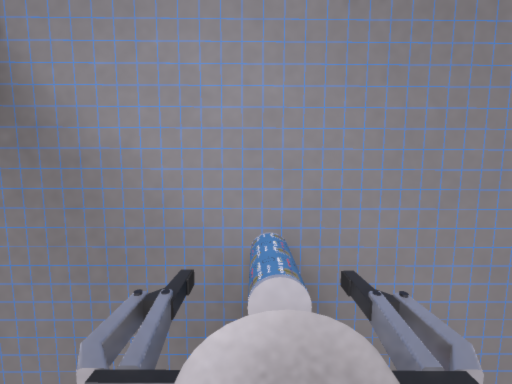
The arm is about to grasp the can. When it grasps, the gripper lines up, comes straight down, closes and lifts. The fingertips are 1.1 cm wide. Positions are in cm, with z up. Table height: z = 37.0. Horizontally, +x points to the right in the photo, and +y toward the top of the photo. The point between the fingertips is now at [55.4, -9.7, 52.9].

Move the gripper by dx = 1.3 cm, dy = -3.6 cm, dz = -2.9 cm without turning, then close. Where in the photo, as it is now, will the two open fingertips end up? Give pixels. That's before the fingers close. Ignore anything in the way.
[219, 302] and [341, 303]

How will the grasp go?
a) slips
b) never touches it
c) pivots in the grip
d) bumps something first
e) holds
e
